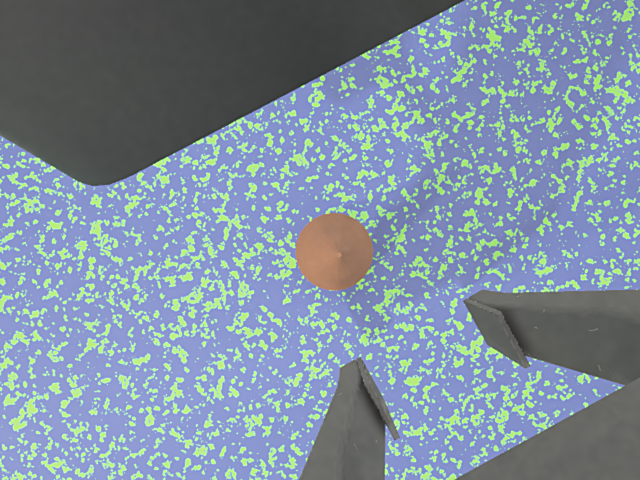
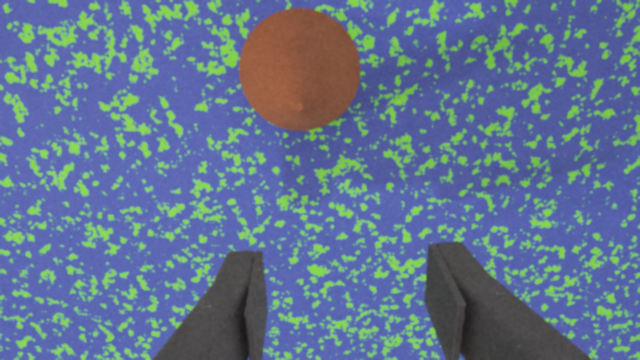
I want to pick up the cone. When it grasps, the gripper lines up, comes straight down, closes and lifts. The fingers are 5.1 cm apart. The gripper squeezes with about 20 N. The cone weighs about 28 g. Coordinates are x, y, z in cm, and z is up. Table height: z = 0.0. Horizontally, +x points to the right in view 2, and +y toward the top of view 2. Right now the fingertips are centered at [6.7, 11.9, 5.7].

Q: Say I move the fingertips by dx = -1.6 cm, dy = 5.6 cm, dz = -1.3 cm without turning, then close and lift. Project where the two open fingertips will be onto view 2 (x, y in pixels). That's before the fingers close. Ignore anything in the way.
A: [206, 97] and [379, 91]

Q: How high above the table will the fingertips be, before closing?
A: 4.4 cm

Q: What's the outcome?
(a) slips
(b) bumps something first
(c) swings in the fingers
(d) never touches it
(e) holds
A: e
